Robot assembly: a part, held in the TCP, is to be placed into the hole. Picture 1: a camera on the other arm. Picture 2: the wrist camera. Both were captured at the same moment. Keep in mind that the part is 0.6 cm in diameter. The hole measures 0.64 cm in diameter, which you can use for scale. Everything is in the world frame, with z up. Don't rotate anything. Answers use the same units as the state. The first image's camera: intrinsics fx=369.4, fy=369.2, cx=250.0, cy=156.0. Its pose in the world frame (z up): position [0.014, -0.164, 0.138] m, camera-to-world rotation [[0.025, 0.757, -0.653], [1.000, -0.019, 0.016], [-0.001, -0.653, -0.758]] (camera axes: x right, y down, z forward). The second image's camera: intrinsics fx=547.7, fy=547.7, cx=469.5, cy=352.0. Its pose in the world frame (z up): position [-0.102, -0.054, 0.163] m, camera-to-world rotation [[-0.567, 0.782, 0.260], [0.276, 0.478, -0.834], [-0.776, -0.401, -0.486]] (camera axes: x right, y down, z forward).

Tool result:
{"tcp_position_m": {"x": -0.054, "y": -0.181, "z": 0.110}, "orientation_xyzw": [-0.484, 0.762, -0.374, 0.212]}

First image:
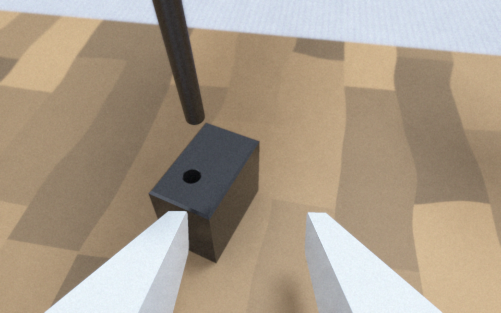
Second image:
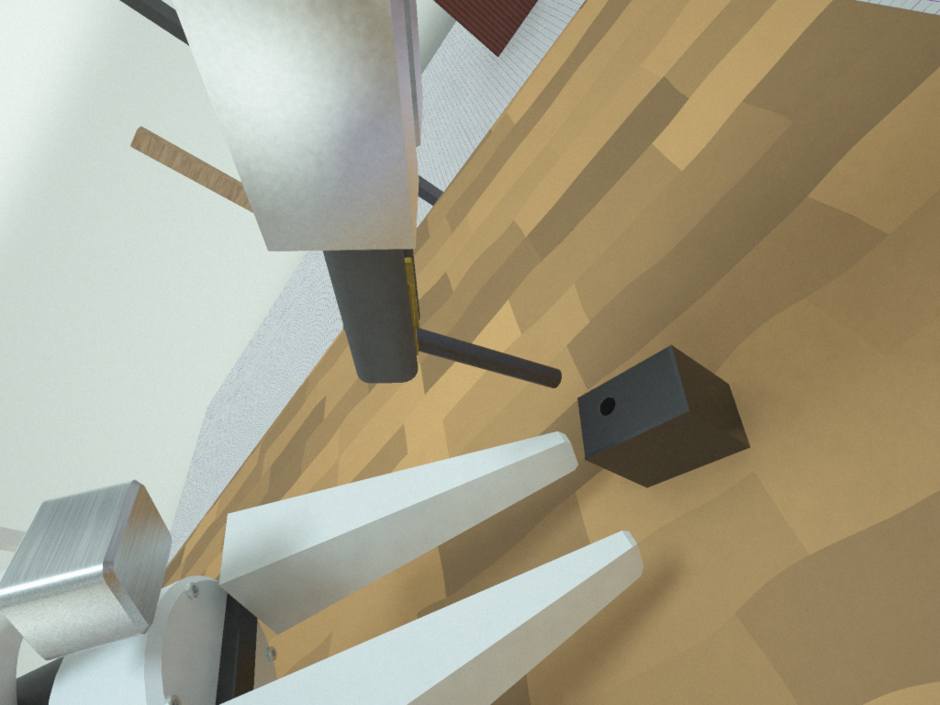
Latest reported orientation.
[-0.484, 0.762, -0.374, 0.212]
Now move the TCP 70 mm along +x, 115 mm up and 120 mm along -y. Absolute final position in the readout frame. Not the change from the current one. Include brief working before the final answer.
Now at {"x": -0.054, "y": -0.181, "z": 0.110}
Move by {"x": 0.070, "y": -0.120, "z": 0.115}
x: -0.054 + 0.070 = 0.016
y: -0.181 - 0.120 = -0.301
z: 0.110 + 0.115 = 0.225
Final answer: {"x": 0.016, "y": -0.301, "z": 0.225}
